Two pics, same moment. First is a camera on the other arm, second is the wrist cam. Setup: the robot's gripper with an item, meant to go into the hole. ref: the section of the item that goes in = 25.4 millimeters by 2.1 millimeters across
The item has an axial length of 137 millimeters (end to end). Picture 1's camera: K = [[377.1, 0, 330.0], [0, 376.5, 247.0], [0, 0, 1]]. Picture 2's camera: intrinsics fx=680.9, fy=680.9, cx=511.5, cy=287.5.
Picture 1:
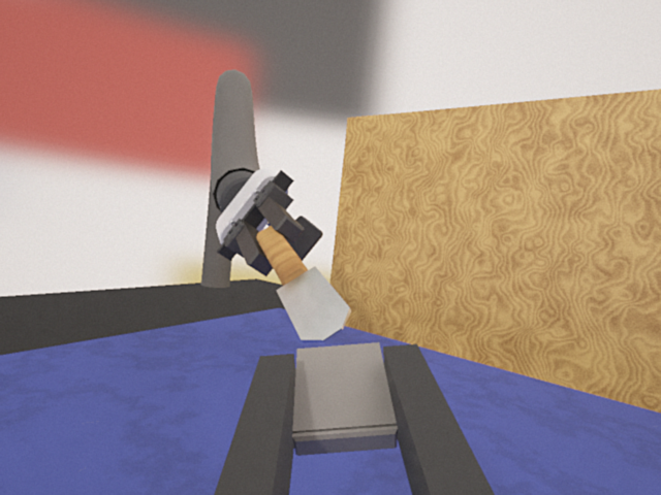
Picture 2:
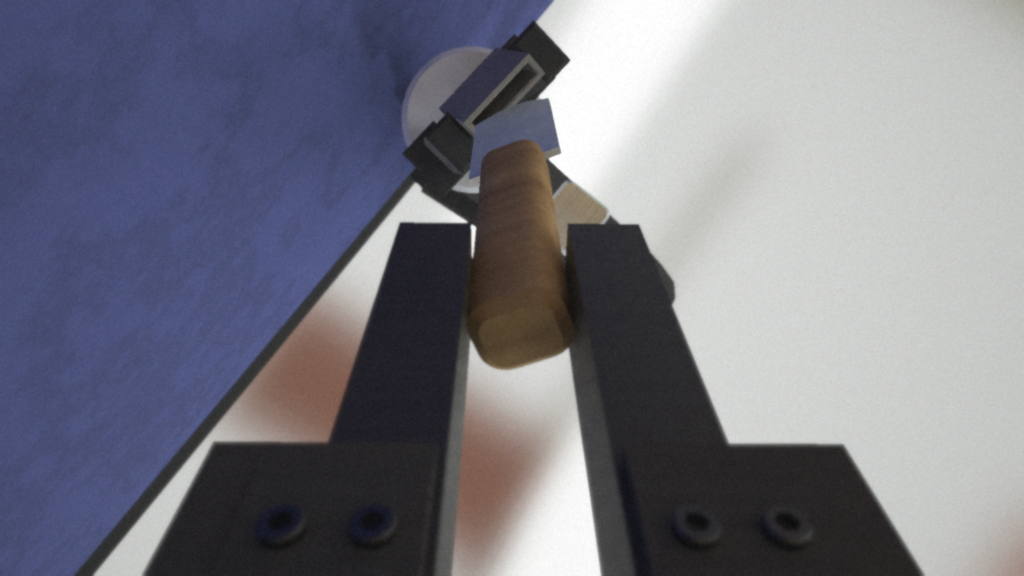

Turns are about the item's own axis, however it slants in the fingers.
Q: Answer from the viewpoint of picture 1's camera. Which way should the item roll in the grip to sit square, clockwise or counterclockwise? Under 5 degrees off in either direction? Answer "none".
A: Counterclockwise
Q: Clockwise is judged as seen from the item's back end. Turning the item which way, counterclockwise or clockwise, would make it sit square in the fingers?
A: Clockwise
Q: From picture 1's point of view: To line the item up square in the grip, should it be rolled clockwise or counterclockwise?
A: Counterclockwise
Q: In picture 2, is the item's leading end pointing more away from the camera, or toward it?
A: Away
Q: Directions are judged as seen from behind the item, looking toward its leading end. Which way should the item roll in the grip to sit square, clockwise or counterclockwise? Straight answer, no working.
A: Clockwise
